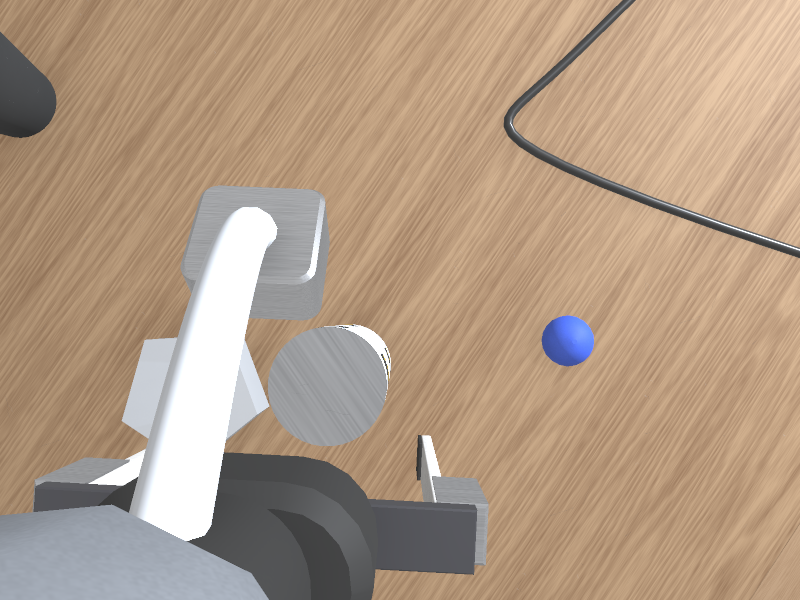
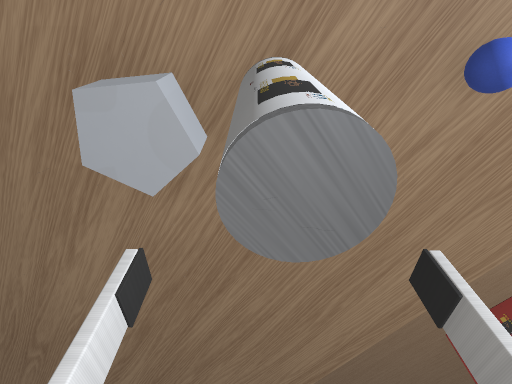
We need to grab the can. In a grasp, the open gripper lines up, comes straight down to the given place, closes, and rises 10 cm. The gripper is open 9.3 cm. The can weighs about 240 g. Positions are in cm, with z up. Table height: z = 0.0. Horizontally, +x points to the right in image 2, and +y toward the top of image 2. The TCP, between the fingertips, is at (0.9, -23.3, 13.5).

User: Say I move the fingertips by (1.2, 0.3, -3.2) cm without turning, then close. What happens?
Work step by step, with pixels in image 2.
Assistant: Open fingertips: (197, 204) and (407, 205)
Their height above the table: 10.3 cm
Way in: clear.
The fingers overlap it by 3.1 cm from their tips.
They meet a corner or a slope.
That's too steep for friction to hold.
Answer: It slips out as the fingers close.
